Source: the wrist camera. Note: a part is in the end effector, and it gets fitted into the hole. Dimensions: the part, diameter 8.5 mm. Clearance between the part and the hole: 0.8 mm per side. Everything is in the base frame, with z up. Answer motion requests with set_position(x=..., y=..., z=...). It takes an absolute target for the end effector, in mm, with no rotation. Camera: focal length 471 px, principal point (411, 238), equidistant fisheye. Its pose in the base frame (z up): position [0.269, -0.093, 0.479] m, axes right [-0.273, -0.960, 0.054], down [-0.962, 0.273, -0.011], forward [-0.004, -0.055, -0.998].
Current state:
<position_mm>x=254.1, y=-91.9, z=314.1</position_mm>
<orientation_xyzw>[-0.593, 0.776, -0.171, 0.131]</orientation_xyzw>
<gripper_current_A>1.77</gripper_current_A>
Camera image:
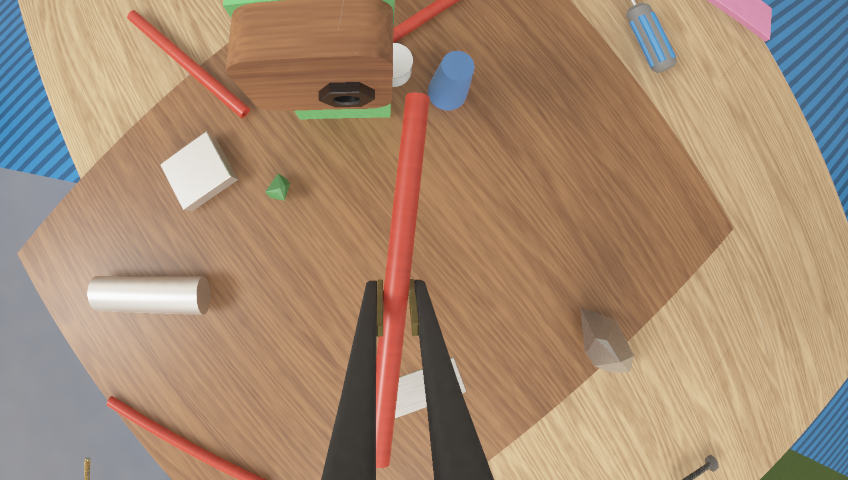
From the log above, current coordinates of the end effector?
x=254.1, y=-91.9, z=314.1
